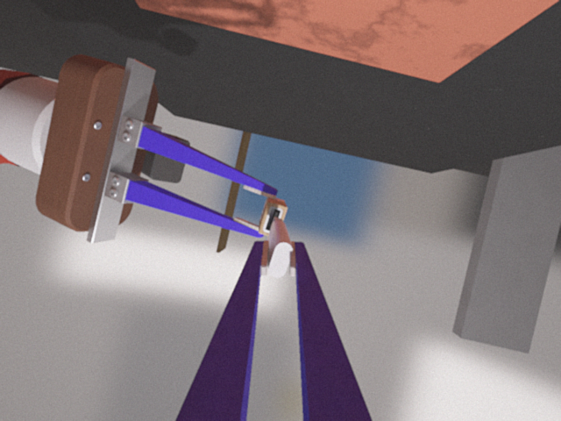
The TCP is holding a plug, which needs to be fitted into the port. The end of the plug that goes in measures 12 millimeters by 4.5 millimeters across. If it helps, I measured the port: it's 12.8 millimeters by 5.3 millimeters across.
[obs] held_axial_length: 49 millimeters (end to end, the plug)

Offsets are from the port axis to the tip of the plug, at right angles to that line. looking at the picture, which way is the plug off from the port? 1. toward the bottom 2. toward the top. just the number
1

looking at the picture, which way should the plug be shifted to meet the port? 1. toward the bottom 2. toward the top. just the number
2

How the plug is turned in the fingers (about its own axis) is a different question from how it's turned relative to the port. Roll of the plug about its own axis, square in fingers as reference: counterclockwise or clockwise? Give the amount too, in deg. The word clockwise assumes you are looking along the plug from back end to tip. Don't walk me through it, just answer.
16° clockwise

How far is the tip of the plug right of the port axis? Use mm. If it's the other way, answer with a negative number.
0.7
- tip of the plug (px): (274, 228)
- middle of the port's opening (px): (272, 220)
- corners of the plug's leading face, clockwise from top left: (274, 216), (282, 218), (275, 240), (267, 237)
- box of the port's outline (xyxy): [264, 207, 281, 232]

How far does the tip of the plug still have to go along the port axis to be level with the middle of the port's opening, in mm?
Can't tell exactly from nearly end-on: probably 1 to 20 mm. A side view would help.
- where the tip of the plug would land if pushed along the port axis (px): (274, 223)
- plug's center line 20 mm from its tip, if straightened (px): (276, 239)
